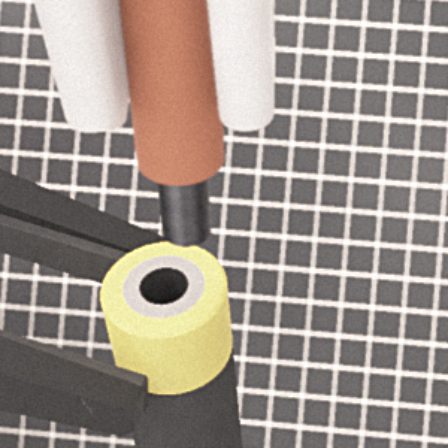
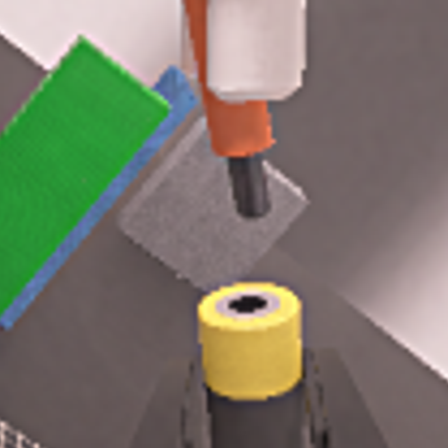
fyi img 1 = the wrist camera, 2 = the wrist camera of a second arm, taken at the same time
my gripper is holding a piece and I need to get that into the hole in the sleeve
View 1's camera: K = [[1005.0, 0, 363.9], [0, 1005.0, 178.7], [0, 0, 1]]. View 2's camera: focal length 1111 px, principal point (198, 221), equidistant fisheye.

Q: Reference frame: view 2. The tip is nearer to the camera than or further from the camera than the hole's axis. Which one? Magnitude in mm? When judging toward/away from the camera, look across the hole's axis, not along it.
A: further, 5.0 mm
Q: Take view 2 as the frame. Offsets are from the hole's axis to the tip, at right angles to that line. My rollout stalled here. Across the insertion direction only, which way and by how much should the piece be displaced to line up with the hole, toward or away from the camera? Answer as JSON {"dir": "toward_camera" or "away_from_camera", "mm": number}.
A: {"dir": "toward_camera", "mm": 5.0}
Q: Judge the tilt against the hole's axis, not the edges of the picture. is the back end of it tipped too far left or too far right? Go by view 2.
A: left
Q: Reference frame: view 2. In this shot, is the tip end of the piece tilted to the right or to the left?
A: It's tilted to the right.
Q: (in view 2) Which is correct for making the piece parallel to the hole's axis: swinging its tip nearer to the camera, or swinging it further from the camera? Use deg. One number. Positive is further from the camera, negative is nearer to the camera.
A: 0
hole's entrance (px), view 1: (163, 286)
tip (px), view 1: (187, 236)
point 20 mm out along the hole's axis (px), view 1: (144, 167)
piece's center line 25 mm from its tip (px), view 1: (172, 43)
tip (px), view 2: (254, 214)
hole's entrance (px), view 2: (248, 304)
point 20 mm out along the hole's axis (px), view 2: (238, 179)
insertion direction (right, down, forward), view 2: [0.08, 0.93, 0.36]
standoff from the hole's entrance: 12.5 mm
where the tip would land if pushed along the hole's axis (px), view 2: (260, 289)
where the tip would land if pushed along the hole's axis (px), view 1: (196, 306)
